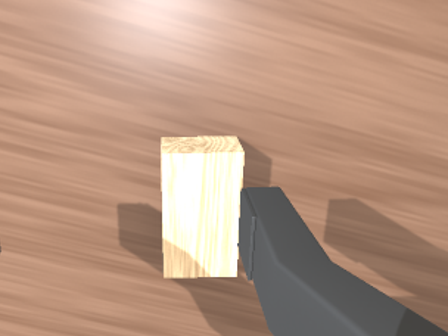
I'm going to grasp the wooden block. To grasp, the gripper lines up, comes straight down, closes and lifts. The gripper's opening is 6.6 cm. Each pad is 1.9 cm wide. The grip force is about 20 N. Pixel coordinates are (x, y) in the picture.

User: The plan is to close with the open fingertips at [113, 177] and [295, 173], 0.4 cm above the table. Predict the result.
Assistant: It's held firmly, and lifts cleanly.
